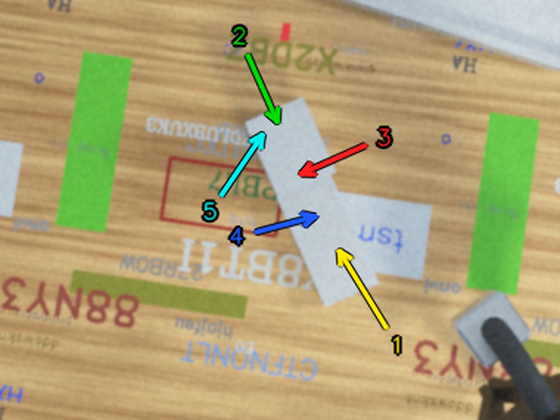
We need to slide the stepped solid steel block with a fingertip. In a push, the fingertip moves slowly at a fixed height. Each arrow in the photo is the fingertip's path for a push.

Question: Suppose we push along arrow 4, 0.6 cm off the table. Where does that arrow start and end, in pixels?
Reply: From (256, 231) to (315, 216)

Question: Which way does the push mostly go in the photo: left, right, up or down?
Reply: right

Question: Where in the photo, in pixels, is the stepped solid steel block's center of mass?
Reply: (299, 174)

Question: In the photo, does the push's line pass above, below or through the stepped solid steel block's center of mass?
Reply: Below it

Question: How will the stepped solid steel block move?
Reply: It slides, and turns counterclockwise by about 30° (seen from above).
